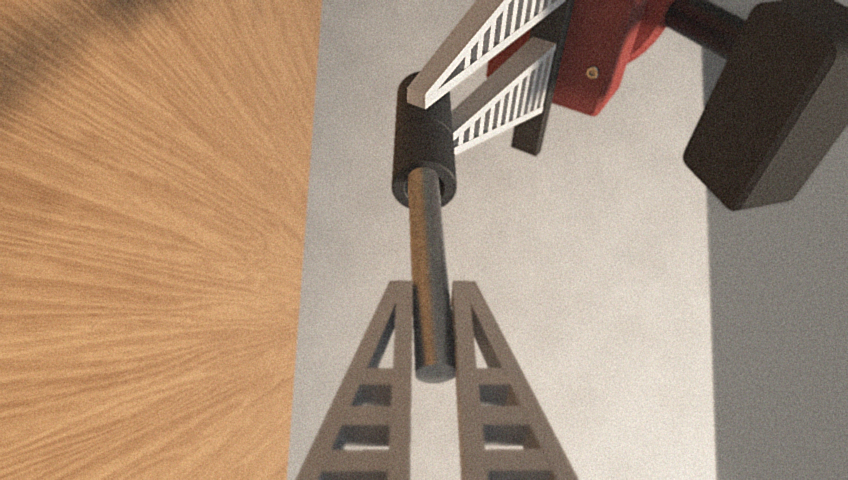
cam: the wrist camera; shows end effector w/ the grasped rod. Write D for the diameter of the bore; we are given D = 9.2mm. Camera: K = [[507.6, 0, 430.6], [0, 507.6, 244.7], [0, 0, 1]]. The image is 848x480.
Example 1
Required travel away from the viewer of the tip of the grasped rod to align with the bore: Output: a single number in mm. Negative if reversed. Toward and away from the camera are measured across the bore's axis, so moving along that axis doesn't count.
5.3

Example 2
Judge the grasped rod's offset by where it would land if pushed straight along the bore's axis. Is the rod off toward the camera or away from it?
toward

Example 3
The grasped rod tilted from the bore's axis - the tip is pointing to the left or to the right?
left

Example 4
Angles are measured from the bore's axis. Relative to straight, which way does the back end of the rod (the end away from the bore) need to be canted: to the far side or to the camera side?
Camera side

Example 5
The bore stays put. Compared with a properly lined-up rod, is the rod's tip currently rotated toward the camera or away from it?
The tip is rotated 2° toward the camera.

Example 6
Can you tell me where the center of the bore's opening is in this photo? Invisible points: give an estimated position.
[424, 188]

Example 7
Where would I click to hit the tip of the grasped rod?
[423, 179]

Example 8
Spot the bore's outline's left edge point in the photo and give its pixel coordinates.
[404, 188]

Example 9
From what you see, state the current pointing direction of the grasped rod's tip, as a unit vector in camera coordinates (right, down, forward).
[-0.05, -0.76, 0.65]

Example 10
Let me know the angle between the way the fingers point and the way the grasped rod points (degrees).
7 degrees

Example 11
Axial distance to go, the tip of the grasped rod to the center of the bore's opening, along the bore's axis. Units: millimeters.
3.0 mm

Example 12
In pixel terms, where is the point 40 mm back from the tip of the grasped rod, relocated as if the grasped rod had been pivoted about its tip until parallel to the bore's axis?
[423, 329]

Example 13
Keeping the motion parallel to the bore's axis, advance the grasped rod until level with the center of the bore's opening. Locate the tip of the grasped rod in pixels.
[423, 170]

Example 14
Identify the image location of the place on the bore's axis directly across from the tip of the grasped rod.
[424, 197]
